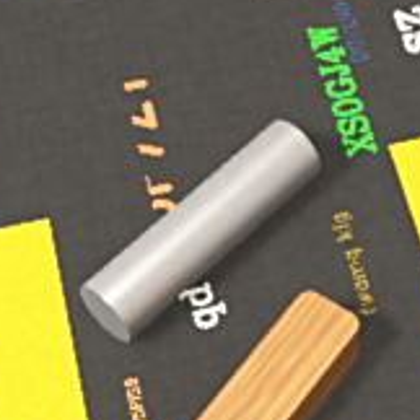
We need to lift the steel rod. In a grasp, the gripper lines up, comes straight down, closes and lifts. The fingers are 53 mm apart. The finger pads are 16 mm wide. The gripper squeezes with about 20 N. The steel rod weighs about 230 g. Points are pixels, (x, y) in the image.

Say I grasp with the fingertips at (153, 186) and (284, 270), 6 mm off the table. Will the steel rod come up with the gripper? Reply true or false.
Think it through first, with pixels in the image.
Way in: clear.
The fingers overlap it by 15 mm from their tips.
Width at the pads: 22 mm
Once gripped, the pads press on it head-on.
Weight: about 230 g
Center of mass: (203, 228), 5 mm horizontally from the middle of where it's gripped
The pads can hold that.
Answer: true
